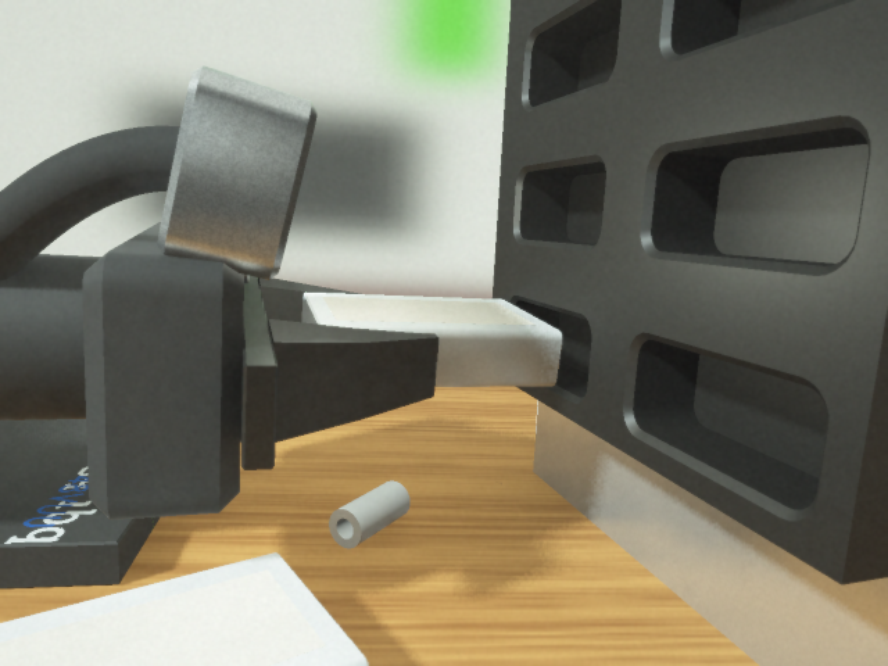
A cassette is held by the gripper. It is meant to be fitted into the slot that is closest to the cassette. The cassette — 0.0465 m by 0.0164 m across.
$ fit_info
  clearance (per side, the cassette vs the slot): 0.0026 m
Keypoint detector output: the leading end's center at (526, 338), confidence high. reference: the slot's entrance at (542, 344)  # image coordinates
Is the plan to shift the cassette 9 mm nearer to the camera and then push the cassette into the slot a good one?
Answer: No. Turn the cassette 5° anticlockwise, as seen from its rear end. Then make that move, and guide it straight in.

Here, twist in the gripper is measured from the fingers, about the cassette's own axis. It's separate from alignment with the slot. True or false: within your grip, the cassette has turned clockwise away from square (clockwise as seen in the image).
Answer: True

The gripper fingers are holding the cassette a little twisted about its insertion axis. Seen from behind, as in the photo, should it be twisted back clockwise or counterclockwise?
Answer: Counterclockwise
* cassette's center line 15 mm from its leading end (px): (482, 338)
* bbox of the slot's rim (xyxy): [505, 298, 589, 402]
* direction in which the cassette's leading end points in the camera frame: [0.95, 0.02, 0.31]
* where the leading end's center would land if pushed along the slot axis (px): (529, 338)
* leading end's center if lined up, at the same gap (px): (539, 344)
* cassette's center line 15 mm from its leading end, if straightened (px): (482, 339)
